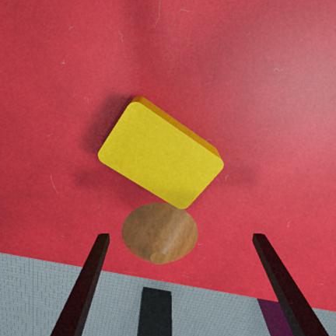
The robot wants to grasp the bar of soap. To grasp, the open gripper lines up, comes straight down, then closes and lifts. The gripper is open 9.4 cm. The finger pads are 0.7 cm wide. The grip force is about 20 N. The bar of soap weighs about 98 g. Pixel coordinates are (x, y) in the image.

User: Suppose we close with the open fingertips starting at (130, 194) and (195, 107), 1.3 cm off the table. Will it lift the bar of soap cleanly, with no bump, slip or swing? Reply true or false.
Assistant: true
